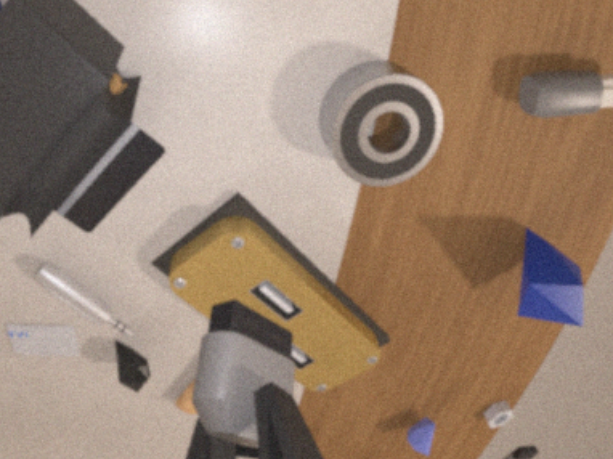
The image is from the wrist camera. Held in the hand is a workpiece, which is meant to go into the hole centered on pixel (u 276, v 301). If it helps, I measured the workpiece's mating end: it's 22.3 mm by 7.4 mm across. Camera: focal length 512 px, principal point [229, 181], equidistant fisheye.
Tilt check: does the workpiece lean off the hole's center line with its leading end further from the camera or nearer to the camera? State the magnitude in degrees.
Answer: nearer, 18 degrees

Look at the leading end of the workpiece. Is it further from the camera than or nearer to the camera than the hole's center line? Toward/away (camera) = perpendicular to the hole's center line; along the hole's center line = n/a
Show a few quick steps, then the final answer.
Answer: Leading end at [254, 319], hole at [276, 301]
Gap along the axis ≈ 51.7 mm
Pushed straight in, it lands at [242, 200]
Its miss has a component of 104.0 px nearer to the camera
Scale that way ≈ 2.2 px/mm
Offset = 104.0 / 2.2 = 47.3 mm
=> nearer

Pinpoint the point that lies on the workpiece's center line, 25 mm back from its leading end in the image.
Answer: [242, 420]

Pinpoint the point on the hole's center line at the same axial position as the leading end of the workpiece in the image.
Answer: [293, 417]

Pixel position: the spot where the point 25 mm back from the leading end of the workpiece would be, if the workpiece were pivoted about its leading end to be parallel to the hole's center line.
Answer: [262, 405]

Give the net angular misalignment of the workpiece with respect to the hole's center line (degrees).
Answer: 21 degrees

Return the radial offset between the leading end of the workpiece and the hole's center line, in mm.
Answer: 47.8 mm
